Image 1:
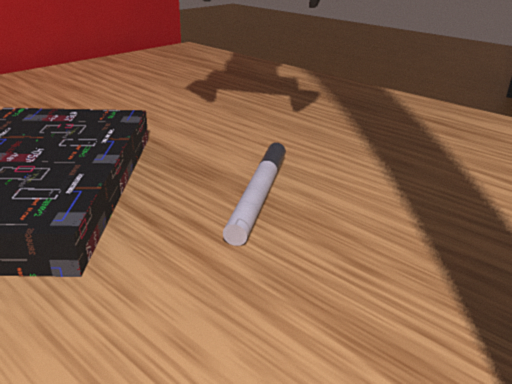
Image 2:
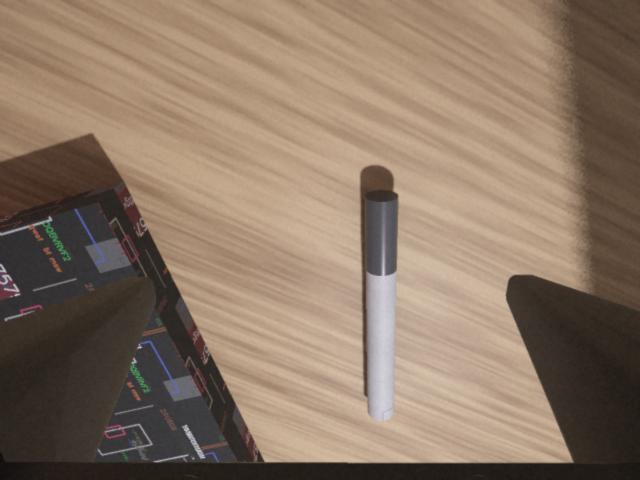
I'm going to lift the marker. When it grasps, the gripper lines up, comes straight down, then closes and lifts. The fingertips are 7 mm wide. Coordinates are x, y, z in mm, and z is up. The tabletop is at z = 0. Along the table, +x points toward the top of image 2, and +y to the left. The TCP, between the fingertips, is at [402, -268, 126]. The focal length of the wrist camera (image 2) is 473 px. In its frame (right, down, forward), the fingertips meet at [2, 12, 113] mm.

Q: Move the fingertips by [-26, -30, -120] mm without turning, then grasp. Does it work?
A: Yes.

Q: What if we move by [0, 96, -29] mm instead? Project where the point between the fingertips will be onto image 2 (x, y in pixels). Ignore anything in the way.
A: [5, 234]

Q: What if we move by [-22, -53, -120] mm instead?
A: [436, 196]
